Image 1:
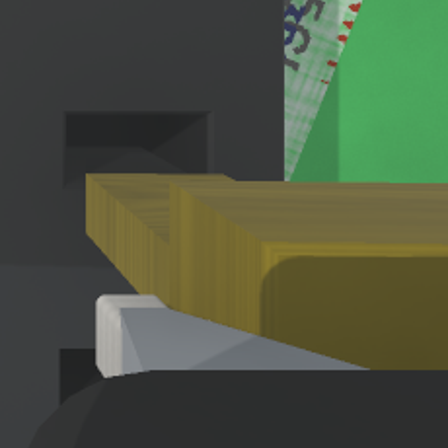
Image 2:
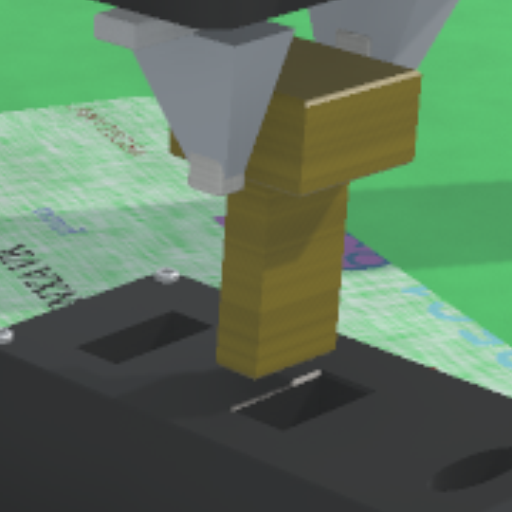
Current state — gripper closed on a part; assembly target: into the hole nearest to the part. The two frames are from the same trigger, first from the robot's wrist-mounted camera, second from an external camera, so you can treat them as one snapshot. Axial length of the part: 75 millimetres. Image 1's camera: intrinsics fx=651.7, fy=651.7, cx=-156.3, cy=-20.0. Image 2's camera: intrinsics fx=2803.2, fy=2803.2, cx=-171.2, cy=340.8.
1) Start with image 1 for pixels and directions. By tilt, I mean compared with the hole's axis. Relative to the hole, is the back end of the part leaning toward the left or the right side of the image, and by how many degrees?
Toward the left side, 2 degrees

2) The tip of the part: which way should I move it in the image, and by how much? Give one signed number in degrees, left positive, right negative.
2°

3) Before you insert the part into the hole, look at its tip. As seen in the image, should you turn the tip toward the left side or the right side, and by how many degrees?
The left side, 2 degrees

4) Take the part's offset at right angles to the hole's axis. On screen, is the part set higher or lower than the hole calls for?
lower

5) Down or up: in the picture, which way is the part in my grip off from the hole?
down

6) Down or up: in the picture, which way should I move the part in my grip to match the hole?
up
